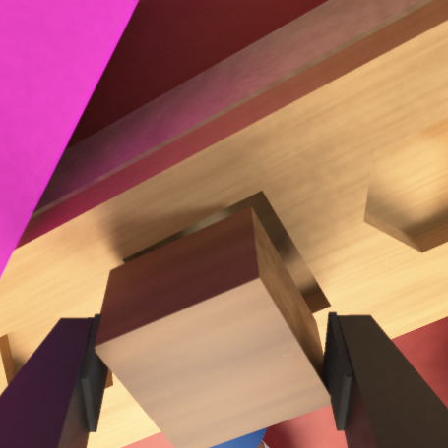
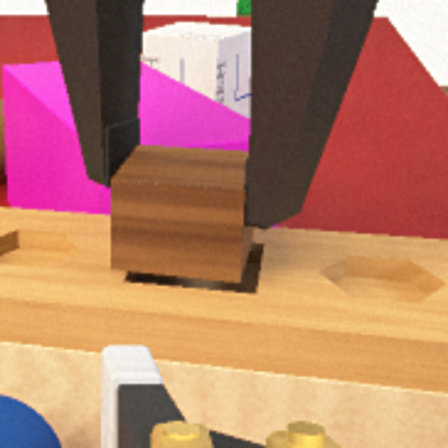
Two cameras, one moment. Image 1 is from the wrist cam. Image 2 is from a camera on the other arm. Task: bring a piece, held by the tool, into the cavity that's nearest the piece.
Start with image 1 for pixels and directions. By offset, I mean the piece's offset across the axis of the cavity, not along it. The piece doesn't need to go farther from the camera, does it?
No, it doesn't.

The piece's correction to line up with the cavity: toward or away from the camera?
Toward

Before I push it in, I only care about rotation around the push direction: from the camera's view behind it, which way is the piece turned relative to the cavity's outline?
Clockwise

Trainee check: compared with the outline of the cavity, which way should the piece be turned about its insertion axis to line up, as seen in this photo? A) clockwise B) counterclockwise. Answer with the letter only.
B

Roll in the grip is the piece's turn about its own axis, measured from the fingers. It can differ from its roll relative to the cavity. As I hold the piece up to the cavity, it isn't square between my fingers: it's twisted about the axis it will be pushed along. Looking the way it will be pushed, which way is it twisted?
Counterclockwise

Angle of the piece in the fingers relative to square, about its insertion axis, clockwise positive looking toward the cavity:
-27.0°
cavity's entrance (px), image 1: (229,283)
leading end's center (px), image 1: (215,296)
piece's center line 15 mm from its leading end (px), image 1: (216,335)
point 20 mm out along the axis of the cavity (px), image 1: (231,335)
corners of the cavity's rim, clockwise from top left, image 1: (121,259), (262,190), (331,305), (201,361)
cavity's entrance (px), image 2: (196,262)
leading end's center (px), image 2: (184,251)
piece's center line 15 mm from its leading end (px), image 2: (186,206)
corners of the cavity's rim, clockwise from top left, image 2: (145,234), (264,243), (256,294), (122,281)
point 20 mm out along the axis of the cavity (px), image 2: (198,202)
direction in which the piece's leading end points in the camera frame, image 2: [0.03, 0.94, 0.35]
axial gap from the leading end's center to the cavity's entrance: 3.2 mm
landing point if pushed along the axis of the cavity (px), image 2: (184,260)
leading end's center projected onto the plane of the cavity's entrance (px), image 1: (215,288)
